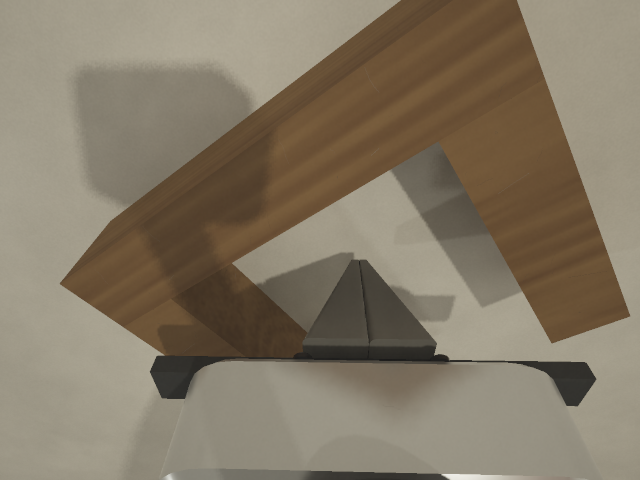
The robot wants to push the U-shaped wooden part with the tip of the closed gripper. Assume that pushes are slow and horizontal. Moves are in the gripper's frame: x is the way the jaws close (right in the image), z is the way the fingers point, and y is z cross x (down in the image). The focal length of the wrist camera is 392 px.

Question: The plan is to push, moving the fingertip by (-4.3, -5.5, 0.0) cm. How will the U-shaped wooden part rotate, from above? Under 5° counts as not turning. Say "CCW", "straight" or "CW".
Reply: straight
